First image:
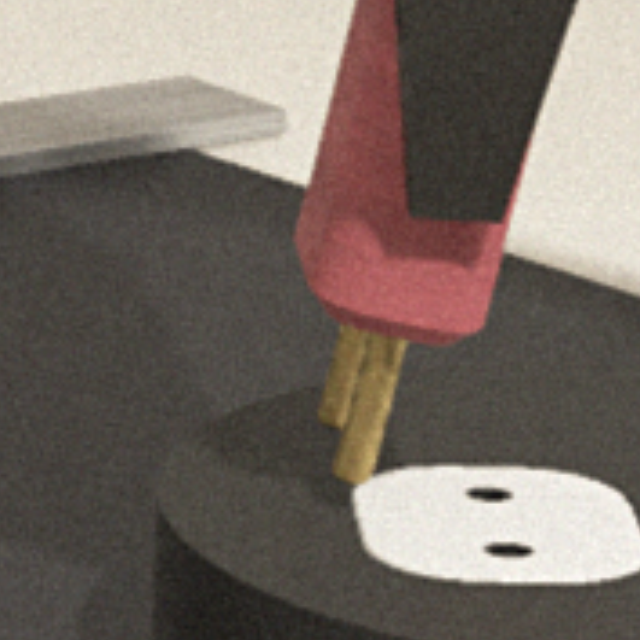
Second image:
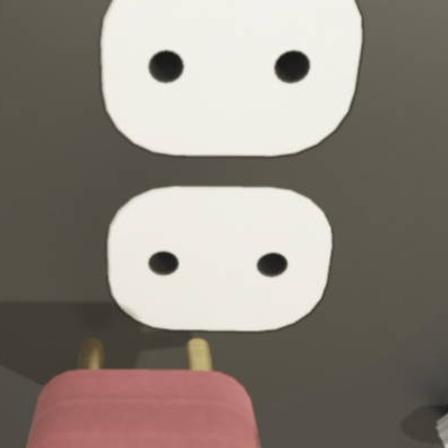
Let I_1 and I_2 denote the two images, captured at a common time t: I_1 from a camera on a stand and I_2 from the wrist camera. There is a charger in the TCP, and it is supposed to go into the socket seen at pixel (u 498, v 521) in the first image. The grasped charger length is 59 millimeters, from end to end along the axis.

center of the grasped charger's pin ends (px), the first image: (342, 451)
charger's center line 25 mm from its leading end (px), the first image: (397, 241)
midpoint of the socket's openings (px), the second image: (217, 264)
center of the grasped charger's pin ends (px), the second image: (144, 347)
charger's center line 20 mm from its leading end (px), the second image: (143, 424)
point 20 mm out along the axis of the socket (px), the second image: (229, 350)
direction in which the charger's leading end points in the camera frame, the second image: [0.03, -0.24, 0.97]
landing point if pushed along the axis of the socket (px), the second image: (145, 333)
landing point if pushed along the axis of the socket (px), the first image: (340, 482)

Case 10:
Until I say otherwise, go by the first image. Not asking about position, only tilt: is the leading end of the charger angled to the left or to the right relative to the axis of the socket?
left

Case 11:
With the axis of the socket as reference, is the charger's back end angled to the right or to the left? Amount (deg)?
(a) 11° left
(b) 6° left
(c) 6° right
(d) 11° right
d

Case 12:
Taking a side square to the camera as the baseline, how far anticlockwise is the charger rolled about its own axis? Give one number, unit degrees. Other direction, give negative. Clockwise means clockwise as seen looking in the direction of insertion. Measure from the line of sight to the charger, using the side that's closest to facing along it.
10

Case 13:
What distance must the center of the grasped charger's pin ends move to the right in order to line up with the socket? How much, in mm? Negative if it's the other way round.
17.6

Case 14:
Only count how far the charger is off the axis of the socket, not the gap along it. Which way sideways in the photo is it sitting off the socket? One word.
left

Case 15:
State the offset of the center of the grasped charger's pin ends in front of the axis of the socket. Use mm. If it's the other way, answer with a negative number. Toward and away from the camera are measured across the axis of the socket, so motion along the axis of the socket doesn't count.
-10.8

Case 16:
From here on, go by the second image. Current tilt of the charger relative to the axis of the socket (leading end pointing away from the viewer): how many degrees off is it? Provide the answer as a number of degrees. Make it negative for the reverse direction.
11
